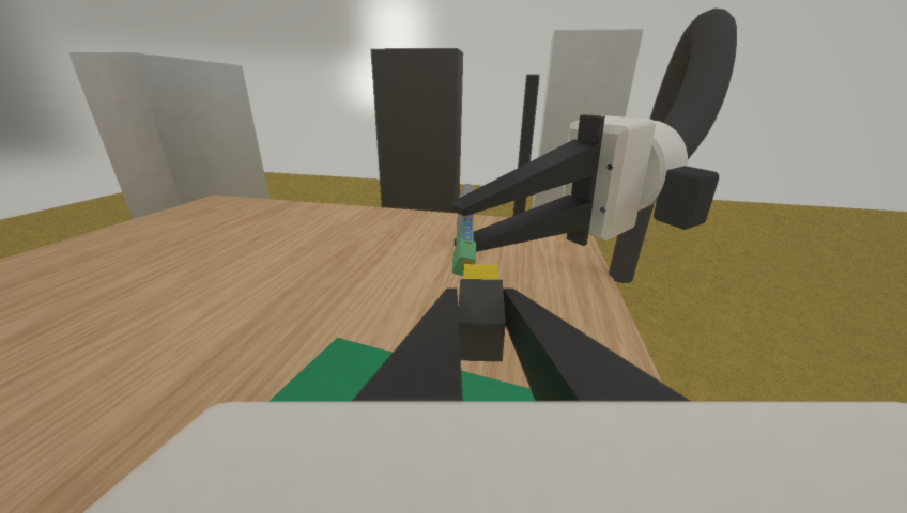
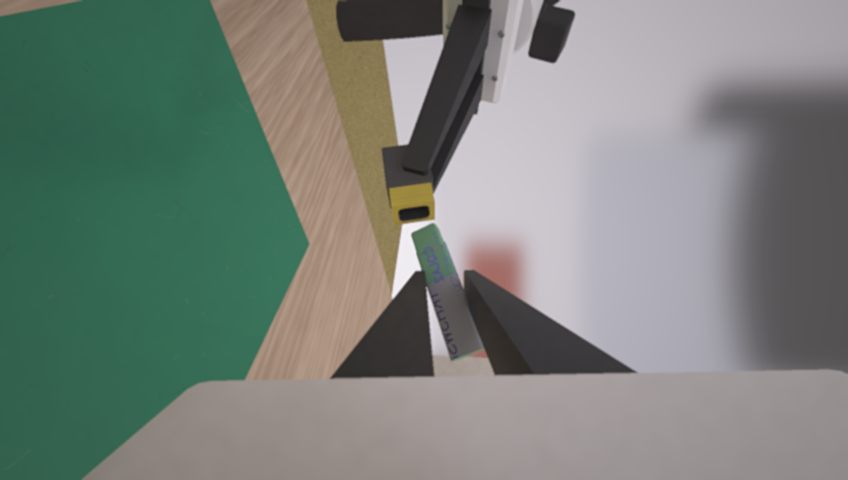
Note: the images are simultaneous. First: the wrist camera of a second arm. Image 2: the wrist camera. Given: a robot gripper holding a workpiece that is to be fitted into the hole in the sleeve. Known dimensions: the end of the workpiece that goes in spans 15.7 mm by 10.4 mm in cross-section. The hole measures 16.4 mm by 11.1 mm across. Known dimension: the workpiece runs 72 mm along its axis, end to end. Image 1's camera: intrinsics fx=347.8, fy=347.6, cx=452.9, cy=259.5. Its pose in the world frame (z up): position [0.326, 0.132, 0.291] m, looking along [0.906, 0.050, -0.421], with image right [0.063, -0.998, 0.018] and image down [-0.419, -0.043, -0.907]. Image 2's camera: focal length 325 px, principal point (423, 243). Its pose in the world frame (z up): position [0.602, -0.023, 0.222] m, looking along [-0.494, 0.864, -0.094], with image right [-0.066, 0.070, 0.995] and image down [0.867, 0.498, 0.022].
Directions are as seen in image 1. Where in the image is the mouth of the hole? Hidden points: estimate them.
(481, 280)

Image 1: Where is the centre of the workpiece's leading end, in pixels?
(463, 266)

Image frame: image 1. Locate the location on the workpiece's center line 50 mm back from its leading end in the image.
(464, 212)

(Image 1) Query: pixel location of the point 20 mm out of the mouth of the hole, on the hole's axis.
(481, 259)

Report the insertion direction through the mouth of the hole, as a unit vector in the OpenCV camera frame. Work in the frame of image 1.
[-0.07, 0.61, -0.79]

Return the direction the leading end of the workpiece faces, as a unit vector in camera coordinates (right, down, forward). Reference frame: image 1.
[-0.04, 0.71, -0.70]

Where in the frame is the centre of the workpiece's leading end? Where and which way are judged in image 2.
(424, 231)

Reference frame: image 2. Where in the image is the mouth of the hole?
(414, 213)

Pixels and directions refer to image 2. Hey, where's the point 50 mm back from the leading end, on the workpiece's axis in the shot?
(453, 312)

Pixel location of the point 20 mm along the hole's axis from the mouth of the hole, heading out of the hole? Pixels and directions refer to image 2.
(419, 244)

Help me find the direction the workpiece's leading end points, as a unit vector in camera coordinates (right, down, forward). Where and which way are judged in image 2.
[-0.29, -0.83, 0.47]

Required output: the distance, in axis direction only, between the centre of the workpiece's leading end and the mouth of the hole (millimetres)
6.4 mm

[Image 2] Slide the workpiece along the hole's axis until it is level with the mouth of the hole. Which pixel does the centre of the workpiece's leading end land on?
(423, 222)

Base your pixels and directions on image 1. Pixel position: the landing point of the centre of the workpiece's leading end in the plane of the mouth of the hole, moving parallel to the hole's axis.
(463, 274)

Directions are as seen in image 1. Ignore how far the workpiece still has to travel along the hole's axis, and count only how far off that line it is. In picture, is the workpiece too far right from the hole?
No

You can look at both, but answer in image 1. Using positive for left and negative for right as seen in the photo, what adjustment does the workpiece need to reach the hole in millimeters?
-9.9 mm

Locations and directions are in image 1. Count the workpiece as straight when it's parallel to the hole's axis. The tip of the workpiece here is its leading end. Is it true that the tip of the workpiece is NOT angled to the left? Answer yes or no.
yes

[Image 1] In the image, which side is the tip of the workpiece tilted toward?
Right

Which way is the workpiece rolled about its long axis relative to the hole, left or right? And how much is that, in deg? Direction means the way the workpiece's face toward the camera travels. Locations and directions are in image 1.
right, 20°

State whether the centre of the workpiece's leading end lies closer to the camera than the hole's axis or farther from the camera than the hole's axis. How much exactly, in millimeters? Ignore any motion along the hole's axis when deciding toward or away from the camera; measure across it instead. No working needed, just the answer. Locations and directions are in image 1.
closer, 4.5 mm

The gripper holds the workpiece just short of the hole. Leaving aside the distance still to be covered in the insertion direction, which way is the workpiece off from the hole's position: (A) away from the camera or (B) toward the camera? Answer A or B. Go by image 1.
B

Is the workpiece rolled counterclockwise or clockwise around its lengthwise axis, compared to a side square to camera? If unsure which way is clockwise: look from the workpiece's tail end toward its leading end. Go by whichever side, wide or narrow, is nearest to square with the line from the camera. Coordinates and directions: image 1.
counterclockwise

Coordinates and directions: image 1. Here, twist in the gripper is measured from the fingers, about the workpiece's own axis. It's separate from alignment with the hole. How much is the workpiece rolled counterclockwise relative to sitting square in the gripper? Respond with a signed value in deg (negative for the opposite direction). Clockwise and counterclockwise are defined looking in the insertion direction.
21

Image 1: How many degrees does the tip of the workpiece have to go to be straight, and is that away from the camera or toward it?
8°, toward the camera

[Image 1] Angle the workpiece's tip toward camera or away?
toward
